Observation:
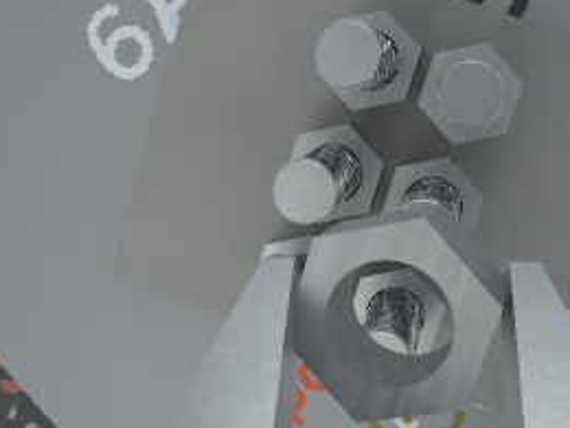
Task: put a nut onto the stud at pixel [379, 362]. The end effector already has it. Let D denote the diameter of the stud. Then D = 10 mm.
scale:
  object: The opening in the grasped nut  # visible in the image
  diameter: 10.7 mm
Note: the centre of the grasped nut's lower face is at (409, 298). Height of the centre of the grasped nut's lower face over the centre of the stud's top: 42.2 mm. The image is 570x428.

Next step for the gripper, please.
Tilt the nut's back end 7.0 degrees to the right, pivoting on its leading end. Shift the nut 1.1 mm to the left and 22.8 mm away from the viewer. Then slide it straight on.

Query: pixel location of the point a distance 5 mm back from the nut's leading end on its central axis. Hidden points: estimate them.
(398, 313)

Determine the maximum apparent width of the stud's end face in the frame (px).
64

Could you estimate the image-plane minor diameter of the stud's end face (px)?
59

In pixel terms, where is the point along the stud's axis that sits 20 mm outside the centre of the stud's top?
(362, 415)

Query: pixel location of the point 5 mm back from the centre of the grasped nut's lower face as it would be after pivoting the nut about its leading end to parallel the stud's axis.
(405, 314)

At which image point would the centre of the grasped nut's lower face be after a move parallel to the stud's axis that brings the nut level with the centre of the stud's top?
(431, 220)

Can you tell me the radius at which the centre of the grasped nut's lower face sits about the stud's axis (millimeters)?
22.9
